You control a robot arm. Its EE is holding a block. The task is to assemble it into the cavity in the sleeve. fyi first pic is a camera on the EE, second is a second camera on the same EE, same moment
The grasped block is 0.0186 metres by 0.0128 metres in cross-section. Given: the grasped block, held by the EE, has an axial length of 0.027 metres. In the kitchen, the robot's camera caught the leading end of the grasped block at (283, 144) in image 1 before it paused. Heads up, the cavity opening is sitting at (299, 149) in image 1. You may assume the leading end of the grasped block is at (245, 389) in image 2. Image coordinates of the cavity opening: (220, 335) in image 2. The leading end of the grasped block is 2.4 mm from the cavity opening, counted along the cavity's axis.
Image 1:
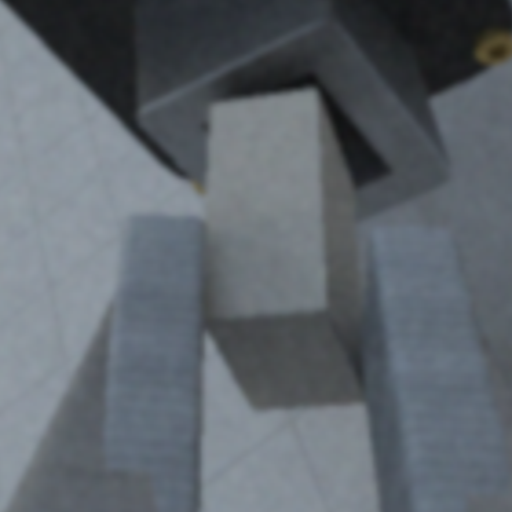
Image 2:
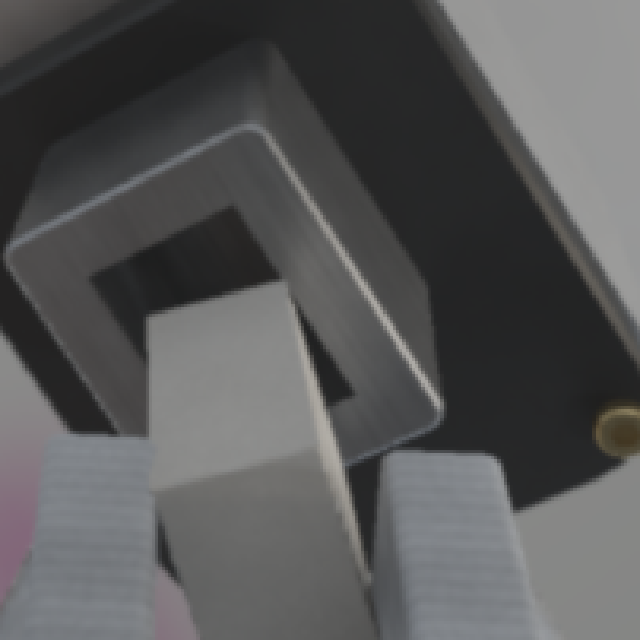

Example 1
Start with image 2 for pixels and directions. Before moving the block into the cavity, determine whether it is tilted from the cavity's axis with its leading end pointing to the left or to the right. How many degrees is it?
Left, 6°

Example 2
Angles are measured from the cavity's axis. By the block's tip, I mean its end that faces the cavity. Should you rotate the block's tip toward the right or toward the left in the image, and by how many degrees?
Toward the right, 6°

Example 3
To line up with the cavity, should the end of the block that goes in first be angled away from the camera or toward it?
toward

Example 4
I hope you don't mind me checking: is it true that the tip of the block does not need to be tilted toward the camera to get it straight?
No

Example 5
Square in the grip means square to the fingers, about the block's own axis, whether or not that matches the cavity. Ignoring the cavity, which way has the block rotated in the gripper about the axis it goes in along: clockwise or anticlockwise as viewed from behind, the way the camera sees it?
anticlockwise

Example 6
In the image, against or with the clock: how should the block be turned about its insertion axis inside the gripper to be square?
with the clock

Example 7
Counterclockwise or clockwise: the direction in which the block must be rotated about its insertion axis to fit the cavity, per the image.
counterclockwise

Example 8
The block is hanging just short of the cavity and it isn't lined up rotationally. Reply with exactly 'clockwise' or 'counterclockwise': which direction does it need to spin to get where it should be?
counterclockwise

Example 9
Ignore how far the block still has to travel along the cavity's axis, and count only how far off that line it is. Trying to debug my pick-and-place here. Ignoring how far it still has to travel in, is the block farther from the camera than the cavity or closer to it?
Farther
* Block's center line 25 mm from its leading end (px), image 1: (286, 348)
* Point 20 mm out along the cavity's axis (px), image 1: (325, 293)
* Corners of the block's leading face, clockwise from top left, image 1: (211, 102), (316, 87), (352, 183), (254, 195)
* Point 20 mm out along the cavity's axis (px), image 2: (204, 478)
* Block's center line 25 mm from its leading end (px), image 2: (268, 567)
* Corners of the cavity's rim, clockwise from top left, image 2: (86, 277), (233, 204), (356, 395), (208, 461)
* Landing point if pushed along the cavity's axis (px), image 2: (246, 374)
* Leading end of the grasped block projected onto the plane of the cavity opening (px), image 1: (281, 129)

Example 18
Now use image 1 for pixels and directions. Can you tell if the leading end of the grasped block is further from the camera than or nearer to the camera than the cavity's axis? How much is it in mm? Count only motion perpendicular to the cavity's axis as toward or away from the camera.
Nearer, 4.1 mm

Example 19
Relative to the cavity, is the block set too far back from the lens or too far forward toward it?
Too far forward toward the lens, 4.1 mm.
